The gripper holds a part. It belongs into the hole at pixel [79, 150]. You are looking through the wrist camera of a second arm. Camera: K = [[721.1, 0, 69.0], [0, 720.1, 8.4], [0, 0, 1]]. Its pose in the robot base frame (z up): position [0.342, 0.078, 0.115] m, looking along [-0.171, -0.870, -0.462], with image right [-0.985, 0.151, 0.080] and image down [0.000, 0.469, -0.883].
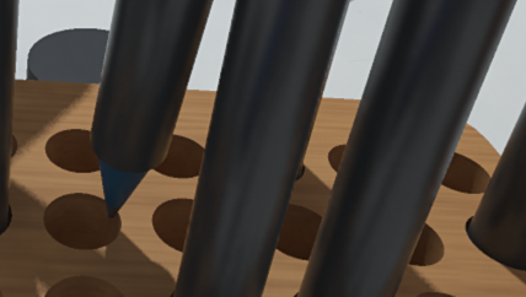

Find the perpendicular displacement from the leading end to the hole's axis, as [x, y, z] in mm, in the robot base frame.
[1.9, -18.1, 0.0]
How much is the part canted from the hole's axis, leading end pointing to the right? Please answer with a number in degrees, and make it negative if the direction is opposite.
-3
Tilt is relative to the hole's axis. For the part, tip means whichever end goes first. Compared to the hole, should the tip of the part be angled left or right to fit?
Right.
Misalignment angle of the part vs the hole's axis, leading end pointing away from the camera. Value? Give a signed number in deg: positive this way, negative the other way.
12
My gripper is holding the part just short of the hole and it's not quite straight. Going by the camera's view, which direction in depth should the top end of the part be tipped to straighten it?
Away from the camera
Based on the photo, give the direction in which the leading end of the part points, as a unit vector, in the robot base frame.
[-0.01, -0.22, -0.98]
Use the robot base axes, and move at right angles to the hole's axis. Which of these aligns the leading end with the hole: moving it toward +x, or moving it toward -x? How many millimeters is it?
+x, 2 mm
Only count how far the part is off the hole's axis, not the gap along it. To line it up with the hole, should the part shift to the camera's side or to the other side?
the other side
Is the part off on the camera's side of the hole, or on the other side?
the camera's side
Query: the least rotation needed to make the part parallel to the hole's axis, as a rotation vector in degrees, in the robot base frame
[13, 0, 0]
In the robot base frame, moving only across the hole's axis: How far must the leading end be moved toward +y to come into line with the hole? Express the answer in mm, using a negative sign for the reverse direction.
-18
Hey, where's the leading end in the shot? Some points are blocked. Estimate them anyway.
(110, 215)
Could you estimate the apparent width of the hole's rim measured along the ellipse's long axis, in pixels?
69 px
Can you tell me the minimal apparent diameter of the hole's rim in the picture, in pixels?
44 px
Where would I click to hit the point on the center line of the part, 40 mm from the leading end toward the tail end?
(156, 26)
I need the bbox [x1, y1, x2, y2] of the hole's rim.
[45, 128, 114, 173]
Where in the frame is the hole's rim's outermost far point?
(82, 129)
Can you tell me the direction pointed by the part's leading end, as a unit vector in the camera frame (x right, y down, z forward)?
[-0.10, 0.76, 0.64]
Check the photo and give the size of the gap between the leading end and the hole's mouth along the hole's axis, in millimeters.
2 mm
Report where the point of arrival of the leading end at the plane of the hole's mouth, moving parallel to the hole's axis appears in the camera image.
(109, 222)
